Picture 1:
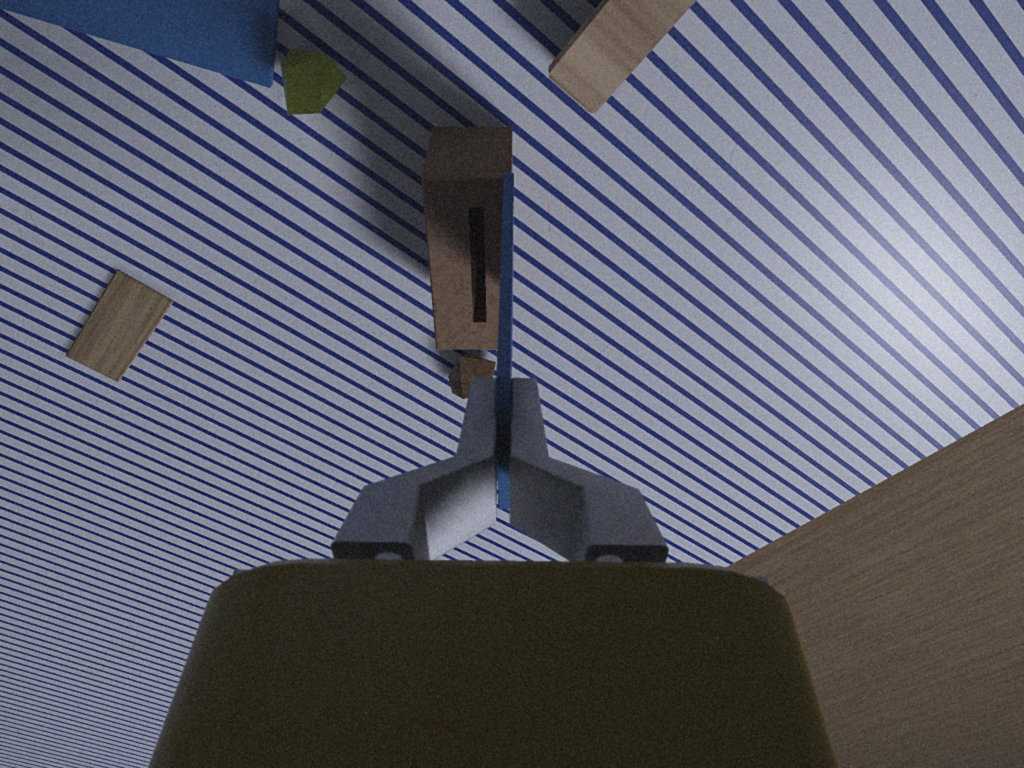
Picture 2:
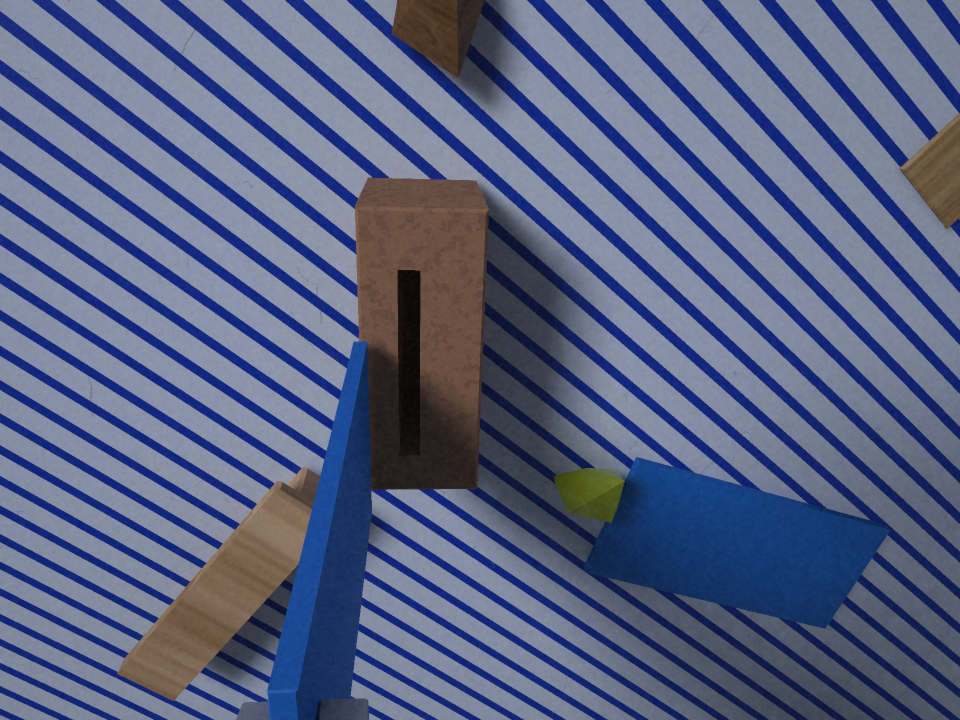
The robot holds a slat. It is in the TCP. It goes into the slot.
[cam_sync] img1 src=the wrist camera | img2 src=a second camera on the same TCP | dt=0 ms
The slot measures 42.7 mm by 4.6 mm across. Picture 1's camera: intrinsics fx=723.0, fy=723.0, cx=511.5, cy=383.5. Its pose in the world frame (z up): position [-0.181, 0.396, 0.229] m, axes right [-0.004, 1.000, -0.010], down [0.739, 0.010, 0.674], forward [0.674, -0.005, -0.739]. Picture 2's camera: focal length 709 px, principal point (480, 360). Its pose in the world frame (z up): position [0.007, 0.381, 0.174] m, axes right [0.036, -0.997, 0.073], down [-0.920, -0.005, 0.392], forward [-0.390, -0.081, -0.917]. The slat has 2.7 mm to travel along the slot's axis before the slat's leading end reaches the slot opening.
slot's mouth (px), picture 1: (478, 268)
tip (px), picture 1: (508, 236)
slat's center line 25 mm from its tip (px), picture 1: (507, 283)
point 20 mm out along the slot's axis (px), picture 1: (475, 306)
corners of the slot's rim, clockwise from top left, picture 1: (468, 207), (483, 207), (486, 322), (473, 322)
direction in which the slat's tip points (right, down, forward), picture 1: [0.01, -0.67, 0.74]
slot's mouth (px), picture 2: (409, 368)
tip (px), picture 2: (363, 430)
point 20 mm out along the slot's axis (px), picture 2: (407, 411)
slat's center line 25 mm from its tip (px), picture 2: (352, 496)
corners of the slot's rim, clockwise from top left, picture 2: (397, 269), (420, 270), (419, 455), (399, 455)
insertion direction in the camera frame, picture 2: [-0.07, -0.39, 0.92]
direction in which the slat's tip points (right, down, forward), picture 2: [-0.07, -0.39, 0.92]
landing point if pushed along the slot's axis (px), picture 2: (364, 424)
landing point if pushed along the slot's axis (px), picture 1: (509, 231)
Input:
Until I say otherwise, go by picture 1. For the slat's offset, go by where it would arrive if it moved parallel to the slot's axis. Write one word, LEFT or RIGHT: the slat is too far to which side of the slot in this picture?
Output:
RIGHT
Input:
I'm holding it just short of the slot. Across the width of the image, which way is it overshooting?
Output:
To the right.
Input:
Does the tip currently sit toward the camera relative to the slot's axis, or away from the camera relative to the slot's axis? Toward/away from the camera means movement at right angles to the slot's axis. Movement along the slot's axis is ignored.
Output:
toward
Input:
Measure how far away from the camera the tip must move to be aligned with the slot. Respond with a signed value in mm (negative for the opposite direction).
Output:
14.0
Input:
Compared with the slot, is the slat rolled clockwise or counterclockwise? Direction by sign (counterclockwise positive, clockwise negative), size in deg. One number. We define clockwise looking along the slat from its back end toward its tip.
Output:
0
